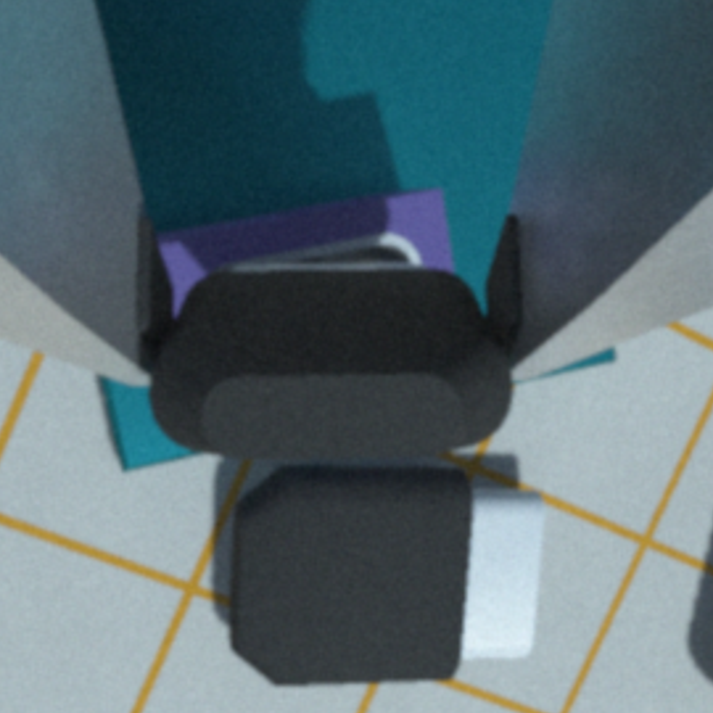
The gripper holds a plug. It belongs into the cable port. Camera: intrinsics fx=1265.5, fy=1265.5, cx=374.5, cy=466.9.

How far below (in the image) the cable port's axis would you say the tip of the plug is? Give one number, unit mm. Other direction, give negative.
0
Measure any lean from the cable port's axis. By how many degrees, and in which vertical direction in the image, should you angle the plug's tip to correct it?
9.2° down
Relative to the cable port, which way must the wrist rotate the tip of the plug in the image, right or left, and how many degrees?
Left, 13.3 degrees
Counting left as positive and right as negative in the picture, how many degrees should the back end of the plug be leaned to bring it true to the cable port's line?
-13.3°
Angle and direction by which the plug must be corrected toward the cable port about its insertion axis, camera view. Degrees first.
8.2° counterclockwise
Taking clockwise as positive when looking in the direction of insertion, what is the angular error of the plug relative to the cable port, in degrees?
8.2°
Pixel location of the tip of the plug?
(330, 292)
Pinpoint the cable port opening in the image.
(312, 287)
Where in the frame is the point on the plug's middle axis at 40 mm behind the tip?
(332, 405)
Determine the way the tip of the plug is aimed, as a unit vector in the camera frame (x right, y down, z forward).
[-0.04, -0.36, 0.93]
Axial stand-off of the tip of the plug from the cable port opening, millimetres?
Hard to tell from nearly end-on: about 3 to 19 mm. A side view would help.
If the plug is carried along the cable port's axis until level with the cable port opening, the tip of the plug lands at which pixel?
(313, 287)
